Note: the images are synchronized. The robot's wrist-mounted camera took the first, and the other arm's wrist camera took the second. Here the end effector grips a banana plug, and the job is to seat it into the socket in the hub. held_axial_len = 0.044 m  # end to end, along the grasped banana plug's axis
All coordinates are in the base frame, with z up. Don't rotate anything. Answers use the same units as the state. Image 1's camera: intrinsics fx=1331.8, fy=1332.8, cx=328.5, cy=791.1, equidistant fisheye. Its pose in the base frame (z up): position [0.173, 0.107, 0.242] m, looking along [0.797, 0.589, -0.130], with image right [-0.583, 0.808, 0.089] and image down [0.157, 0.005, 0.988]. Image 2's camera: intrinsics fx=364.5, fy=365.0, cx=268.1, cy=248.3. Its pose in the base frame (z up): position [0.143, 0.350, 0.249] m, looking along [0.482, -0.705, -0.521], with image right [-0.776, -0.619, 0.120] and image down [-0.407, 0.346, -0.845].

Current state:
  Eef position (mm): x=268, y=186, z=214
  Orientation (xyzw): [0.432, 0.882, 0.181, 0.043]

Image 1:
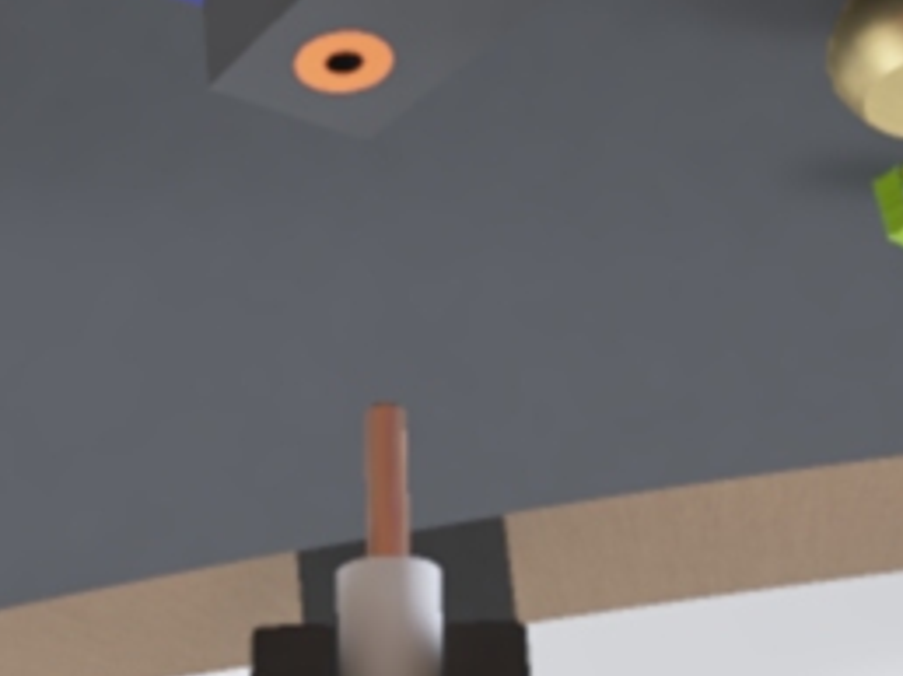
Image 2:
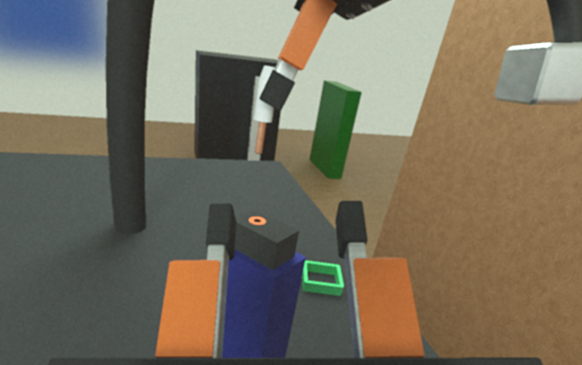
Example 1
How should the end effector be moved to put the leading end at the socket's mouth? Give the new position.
x=265, y=183, z=172
